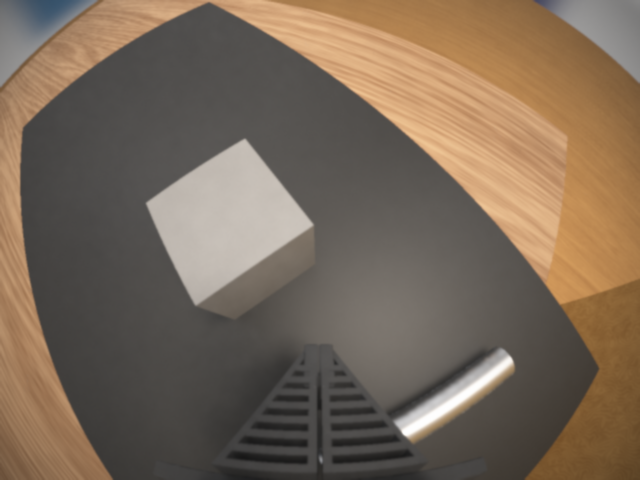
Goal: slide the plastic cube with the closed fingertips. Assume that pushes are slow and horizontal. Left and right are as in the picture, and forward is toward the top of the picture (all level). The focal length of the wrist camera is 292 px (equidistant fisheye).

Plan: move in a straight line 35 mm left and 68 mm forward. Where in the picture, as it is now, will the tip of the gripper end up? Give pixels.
(245, 207)

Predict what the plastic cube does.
It slides, and turns counterclockwise by about 20° (seen from above).

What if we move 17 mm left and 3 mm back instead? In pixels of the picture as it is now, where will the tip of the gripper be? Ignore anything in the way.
(278, 364)

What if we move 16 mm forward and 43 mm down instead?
(318, 327)
